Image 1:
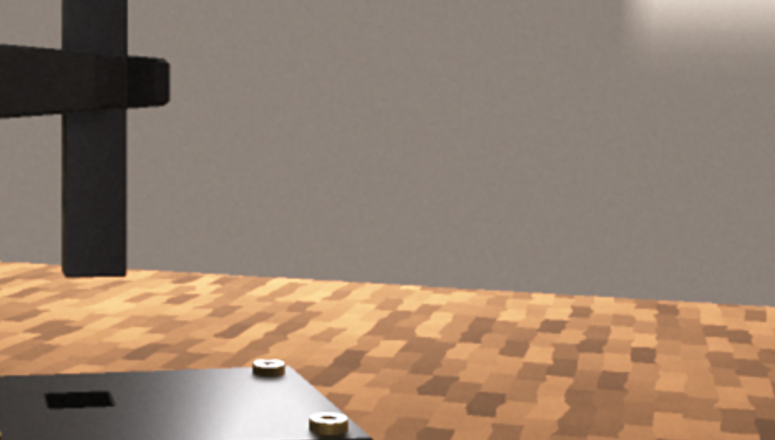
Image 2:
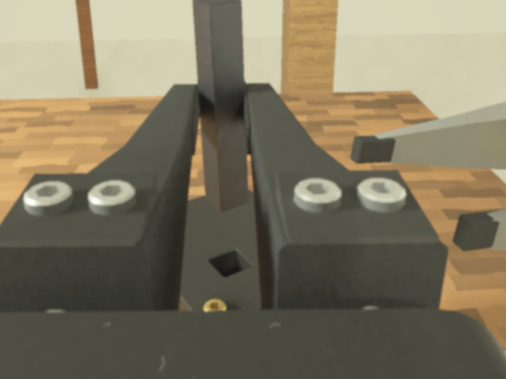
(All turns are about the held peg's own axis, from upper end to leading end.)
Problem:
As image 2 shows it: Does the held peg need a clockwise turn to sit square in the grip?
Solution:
yes
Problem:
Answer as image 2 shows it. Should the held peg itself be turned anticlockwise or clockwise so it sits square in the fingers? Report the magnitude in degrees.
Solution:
30° clockwise
